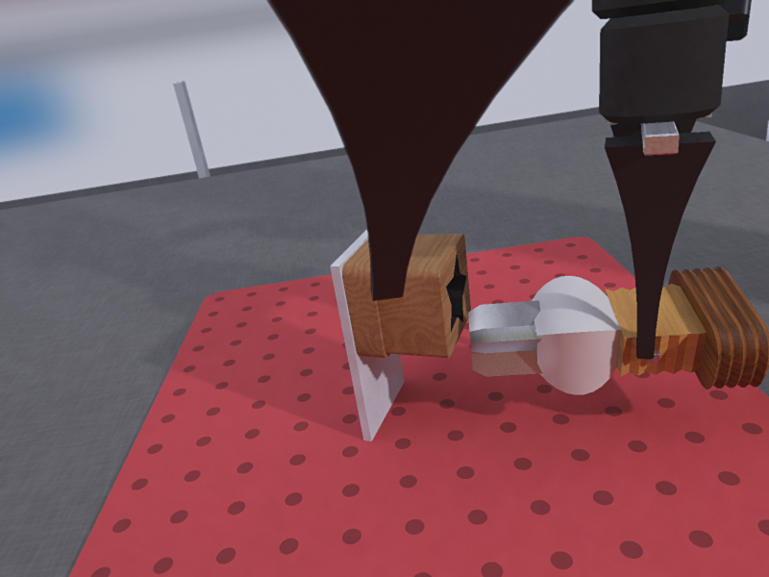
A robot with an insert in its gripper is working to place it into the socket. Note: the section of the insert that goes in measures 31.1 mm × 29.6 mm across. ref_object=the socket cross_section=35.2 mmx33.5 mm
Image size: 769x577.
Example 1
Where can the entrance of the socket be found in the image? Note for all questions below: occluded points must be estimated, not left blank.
(457, 294)

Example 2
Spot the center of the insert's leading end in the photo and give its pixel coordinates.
(470, 340)

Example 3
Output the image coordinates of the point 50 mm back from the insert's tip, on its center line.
(587, 332)

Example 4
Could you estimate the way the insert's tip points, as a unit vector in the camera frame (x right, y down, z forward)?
[-0.99, 0.08, 0.15]

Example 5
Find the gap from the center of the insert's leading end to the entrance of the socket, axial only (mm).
5.0 mm

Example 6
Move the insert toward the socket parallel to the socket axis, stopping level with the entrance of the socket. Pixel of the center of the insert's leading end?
(459, 339)

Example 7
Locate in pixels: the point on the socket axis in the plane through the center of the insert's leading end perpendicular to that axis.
(468, 294)

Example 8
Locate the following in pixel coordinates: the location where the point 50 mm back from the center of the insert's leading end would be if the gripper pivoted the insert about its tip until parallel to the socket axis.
(589, 348)

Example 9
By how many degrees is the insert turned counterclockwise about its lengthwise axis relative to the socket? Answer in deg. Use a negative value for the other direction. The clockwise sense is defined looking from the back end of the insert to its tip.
9

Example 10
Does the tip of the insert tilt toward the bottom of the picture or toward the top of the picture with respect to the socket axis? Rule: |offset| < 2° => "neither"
Down

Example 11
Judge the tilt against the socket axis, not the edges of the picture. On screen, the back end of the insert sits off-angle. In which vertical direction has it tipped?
Up

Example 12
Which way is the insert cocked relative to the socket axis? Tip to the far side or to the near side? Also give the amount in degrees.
Near side, 13°

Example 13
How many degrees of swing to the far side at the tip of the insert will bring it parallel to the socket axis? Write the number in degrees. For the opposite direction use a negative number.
13

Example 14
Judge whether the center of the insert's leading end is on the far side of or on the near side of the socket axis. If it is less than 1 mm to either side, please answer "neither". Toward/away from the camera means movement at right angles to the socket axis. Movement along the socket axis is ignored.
Far side

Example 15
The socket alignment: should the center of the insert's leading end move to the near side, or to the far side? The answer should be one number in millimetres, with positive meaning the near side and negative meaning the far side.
7.7
